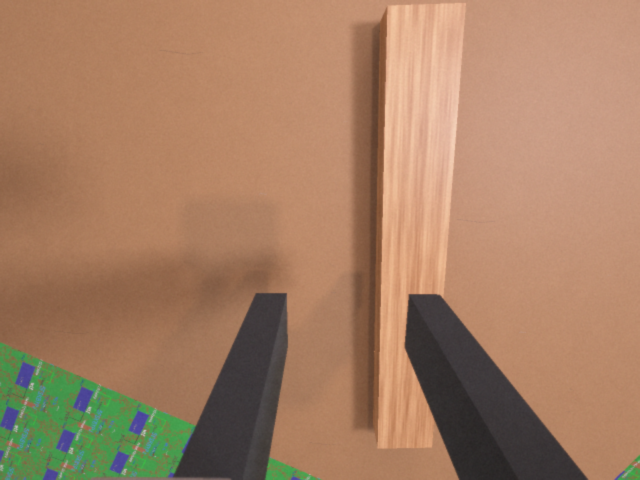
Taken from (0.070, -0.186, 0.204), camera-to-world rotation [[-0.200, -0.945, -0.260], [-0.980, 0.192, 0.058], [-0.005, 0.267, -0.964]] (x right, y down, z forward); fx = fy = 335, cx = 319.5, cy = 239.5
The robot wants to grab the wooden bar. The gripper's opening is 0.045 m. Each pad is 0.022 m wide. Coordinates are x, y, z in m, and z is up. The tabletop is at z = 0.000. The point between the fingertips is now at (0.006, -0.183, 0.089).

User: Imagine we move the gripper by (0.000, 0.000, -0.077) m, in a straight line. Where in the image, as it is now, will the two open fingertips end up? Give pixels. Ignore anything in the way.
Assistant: (300, 255) and (374, 256)

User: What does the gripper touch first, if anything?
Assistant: The wooden bar

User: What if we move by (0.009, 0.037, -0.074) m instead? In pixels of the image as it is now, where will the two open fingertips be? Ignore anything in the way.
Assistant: (235, 255) and (311, 255)

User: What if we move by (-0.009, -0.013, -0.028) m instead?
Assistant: (325, 301) and (421, 302)

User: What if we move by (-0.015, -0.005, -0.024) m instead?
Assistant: (311, 320) and (408, 321)

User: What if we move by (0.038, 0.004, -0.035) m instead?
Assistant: (268, 207) and (367, 208)
